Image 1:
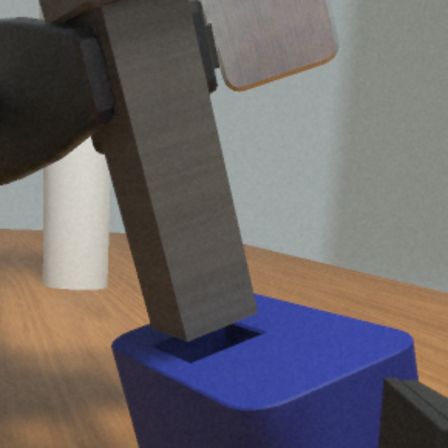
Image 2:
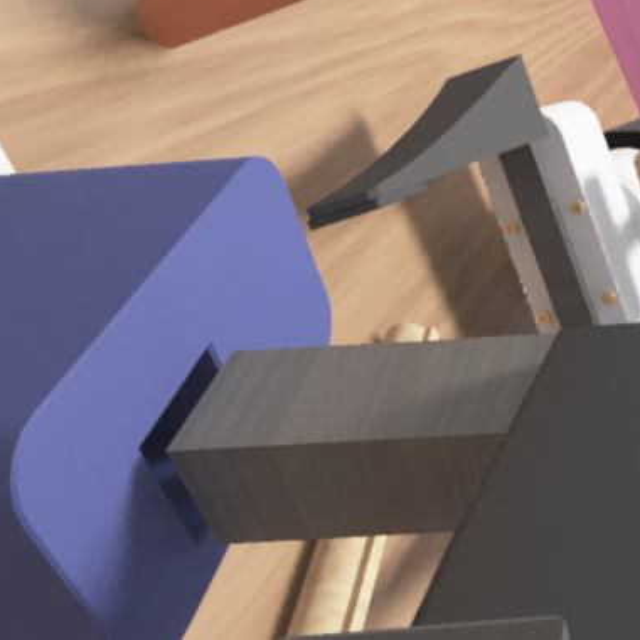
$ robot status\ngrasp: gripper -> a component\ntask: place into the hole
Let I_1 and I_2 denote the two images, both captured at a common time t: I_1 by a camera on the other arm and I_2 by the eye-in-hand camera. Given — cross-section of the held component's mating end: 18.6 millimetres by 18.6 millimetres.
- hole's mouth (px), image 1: [207, 339]
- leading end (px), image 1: [203, 321]
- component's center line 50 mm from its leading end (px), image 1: [148, 100]
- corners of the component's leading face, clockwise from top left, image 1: [151, 328], [217, 302], [258, 312], [187, 341]
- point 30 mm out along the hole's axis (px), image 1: [178, 212]
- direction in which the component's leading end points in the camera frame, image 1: [0.26, 0.91, 0.34]
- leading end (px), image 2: [225, 445]
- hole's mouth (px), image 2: [205, 442]
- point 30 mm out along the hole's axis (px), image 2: [415, 426]
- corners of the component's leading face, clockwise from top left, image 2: [232, 351], [274, 441], [218, 544], [166, 451]
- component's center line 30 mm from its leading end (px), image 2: [438, 433]
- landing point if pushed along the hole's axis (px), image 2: [197, 447]
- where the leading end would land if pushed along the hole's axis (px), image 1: [207, 336]
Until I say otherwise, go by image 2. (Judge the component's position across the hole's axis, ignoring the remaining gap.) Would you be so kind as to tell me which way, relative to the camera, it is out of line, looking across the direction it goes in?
Toward the camera
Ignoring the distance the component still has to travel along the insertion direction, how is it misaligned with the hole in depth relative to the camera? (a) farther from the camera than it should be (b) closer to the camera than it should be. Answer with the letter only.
b
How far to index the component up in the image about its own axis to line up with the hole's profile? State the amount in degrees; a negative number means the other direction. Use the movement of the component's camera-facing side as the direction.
0
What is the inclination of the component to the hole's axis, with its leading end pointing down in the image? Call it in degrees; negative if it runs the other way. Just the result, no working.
-1
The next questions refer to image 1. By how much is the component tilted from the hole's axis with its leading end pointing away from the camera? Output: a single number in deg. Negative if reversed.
-1
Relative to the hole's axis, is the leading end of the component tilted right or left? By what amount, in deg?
right, 1°
